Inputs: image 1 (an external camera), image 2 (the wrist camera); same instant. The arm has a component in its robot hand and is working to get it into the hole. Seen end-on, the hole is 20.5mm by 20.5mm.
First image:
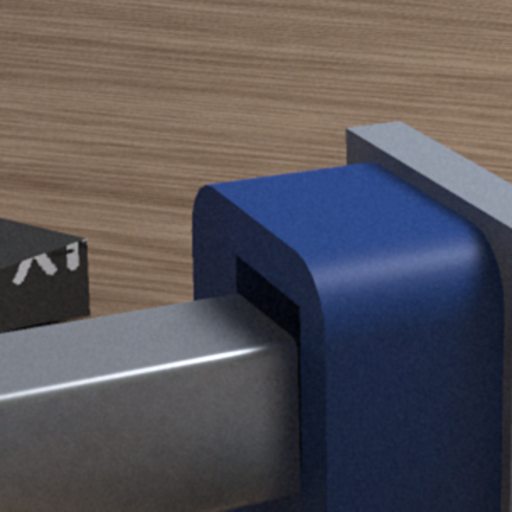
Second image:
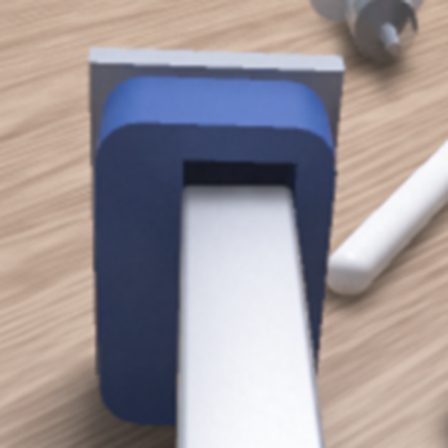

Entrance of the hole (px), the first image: (267, 358)
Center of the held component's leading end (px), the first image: (266, 391)
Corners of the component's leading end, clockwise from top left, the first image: (234, 290), (297, 340), (300, 498), (239, 438)
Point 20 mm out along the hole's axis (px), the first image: (102, 390)
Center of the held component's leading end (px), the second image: (235, 237)
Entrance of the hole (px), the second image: (237, 215)
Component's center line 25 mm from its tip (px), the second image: (239, 303)
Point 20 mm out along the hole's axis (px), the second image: (240, 265)
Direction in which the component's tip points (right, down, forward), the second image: [-0.01, -0.64, 0.77]
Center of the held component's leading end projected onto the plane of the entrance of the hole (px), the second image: (235, 237)
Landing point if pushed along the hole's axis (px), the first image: (268, 391)

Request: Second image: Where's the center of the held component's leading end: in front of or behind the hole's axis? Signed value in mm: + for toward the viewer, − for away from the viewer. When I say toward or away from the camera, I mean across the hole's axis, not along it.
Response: -4.4

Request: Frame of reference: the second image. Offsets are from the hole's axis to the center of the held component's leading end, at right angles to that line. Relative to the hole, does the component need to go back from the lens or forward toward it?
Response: Forward toward the lens, 4.4 mm.

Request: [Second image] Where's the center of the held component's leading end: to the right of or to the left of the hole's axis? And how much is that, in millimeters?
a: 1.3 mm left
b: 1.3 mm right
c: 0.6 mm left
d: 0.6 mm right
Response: c

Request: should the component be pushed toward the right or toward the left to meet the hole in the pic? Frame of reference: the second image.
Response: toward the right
